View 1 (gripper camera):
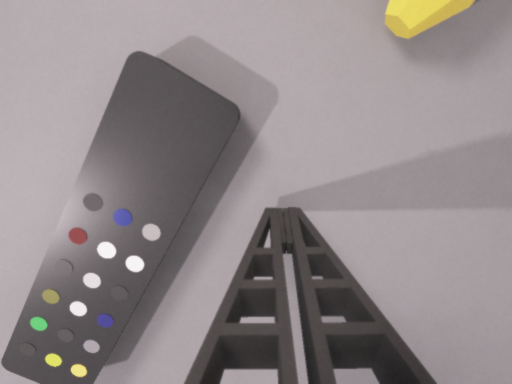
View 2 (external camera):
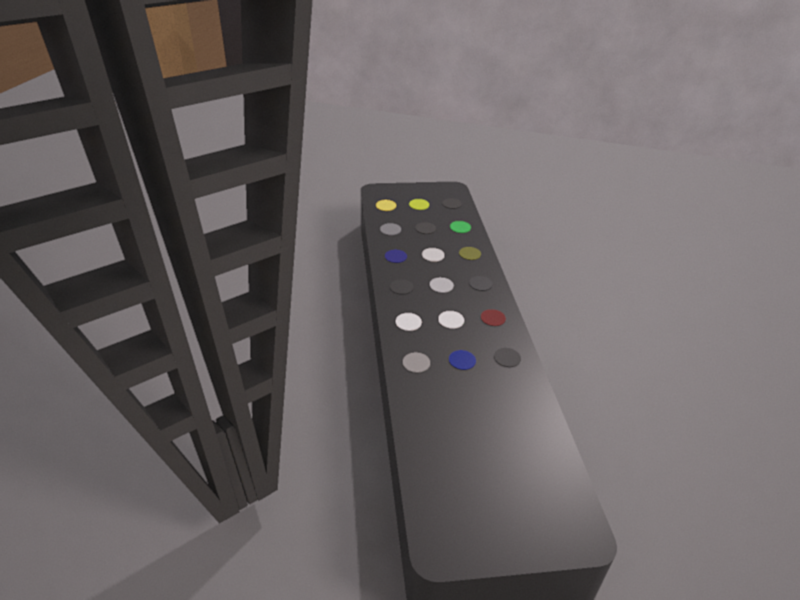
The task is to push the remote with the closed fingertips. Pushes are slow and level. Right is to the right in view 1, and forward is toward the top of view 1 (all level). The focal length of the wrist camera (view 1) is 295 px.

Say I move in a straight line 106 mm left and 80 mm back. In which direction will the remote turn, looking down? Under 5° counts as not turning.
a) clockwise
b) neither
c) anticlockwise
a

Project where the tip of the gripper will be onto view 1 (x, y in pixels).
(66, 362)

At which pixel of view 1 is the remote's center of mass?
(112, 247)

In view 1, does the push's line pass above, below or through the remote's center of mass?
Below it
